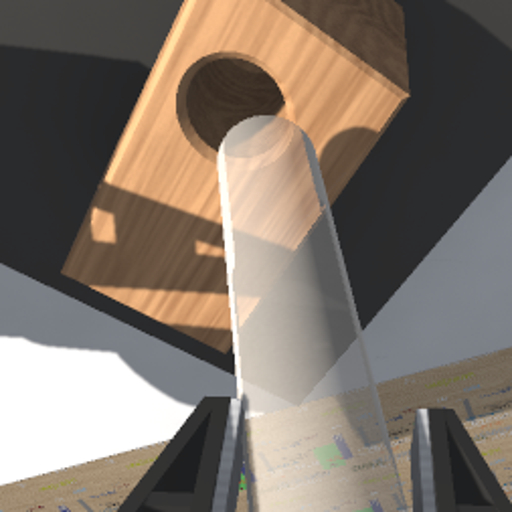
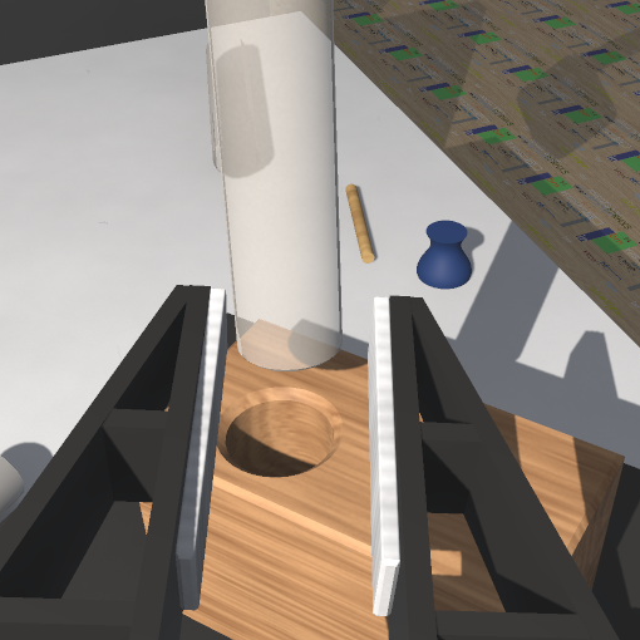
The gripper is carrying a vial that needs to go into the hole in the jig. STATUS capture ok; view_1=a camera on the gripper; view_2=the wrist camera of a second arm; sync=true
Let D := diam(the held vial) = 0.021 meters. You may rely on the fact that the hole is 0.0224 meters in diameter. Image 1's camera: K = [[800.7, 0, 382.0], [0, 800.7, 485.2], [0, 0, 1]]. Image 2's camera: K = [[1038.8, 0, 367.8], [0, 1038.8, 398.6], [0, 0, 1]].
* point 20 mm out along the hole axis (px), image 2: x=273, y=356

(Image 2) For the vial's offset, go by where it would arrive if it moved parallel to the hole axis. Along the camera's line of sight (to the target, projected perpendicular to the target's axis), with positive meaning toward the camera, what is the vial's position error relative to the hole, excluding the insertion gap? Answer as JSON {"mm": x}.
{"mm": -7.9}
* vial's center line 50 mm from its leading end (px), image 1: x=291, y=302
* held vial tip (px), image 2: x=290, y=346
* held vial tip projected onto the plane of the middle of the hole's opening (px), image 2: x=293, y=402
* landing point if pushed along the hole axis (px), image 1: x=273, y=129

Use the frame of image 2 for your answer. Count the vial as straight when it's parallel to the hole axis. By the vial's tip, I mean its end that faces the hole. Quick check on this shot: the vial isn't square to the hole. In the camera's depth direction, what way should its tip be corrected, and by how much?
Away from the camera, 9°

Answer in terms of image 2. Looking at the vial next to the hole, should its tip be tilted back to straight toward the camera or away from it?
Its tip should be tilted back away from the camera.

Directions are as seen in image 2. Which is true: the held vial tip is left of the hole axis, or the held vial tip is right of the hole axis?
right
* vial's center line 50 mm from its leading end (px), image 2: x=275, y=99
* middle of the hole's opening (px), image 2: x=279, y=430
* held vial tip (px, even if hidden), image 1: x=267, y=162
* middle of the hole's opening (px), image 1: x=235, y=114
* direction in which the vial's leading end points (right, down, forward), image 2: [0.01, 0.83, 0.55]
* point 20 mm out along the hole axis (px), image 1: x=225, y=158

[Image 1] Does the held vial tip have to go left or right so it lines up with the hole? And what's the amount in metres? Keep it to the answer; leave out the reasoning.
left, 0.0086 m
